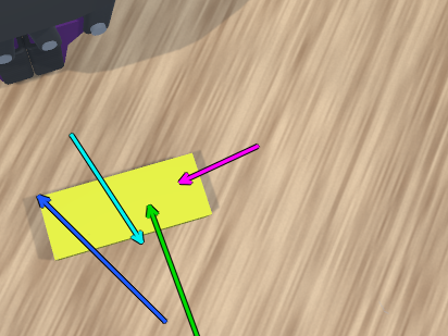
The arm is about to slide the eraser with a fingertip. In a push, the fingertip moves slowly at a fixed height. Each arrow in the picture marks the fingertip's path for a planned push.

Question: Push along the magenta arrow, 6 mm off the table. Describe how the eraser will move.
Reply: It slides along with almost no turn.
